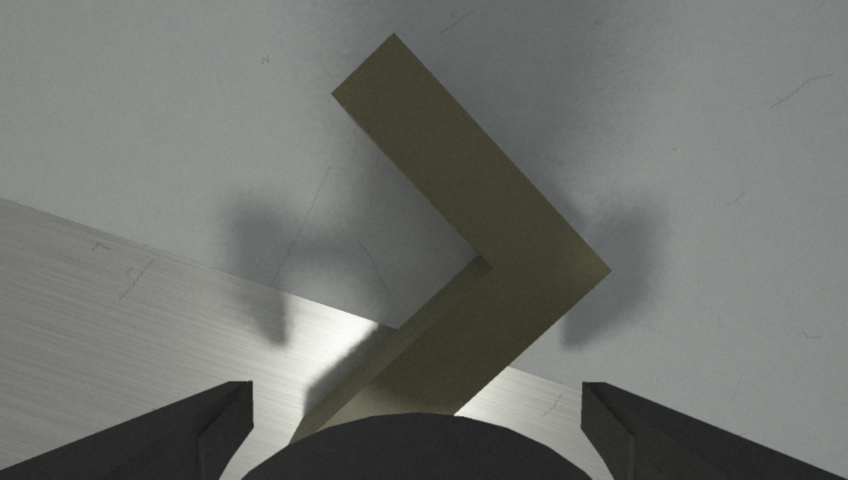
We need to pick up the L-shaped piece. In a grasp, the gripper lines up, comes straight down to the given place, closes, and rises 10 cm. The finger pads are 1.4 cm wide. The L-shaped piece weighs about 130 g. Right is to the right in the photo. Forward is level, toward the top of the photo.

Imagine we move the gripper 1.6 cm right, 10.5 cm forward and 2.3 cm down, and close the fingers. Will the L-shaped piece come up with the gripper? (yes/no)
no
